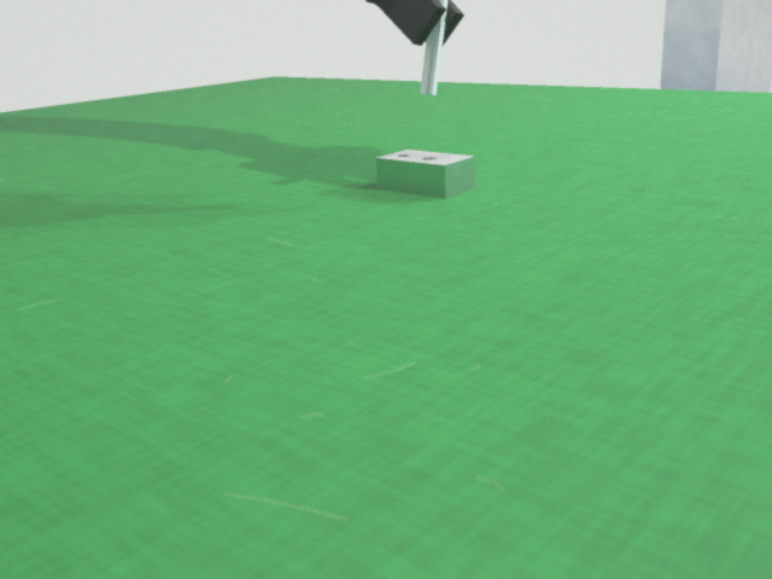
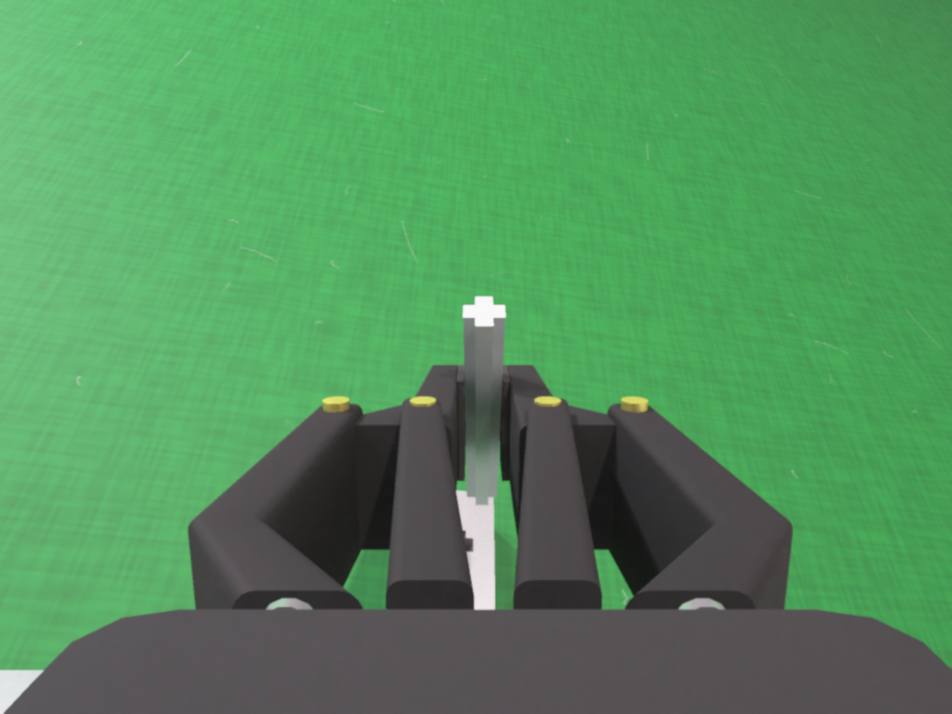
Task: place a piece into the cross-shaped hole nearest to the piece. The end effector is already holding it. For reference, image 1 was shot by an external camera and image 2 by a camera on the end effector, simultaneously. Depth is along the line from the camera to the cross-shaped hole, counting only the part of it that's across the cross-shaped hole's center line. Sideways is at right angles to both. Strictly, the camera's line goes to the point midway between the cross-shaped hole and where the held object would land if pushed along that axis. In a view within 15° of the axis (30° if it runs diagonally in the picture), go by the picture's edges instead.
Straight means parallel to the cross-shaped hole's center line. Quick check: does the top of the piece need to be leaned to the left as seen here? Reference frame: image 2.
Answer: No.
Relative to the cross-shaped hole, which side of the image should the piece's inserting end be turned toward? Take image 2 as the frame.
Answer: Left
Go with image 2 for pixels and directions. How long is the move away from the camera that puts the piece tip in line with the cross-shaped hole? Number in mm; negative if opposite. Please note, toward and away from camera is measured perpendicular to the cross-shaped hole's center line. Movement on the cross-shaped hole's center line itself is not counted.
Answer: 0.0
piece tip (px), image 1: (427, 94)
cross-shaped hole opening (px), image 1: (429, 158)
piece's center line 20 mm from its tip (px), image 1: (432, 55)
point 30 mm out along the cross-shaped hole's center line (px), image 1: (428, 102)
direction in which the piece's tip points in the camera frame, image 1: [-0.11, 0.97, 0.21]
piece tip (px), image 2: (481, 491)
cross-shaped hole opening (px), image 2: (458, 543)
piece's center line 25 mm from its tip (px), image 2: (482, 439)
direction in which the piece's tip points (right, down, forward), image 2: [0.00, 0.67, 0.74]
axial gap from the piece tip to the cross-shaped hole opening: 34.6 mm
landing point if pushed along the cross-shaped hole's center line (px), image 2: (458, 544)
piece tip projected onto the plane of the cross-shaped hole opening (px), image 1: (429, 158)
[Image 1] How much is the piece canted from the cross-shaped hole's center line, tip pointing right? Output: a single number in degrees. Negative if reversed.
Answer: -9
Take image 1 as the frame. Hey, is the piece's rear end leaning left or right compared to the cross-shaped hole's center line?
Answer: right
